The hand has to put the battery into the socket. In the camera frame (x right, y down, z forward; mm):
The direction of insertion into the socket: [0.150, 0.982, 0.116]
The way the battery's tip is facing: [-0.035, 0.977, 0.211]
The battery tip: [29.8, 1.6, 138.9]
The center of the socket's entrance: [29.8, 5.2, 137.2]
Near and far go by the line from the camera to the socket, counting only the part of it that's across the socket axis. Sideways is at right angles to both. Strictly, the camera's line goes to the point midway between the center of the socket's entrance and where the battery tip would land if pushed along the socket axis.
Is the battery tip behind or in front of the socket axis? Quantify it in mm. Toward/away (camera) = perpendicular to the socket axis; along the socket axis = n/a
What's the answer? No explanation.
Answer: 2.2 mm behind

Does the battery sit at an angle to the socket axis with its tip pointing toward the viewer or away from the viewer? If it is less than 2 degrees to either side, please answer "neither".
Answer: away

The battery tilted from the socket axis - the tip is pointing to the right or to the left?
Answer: left
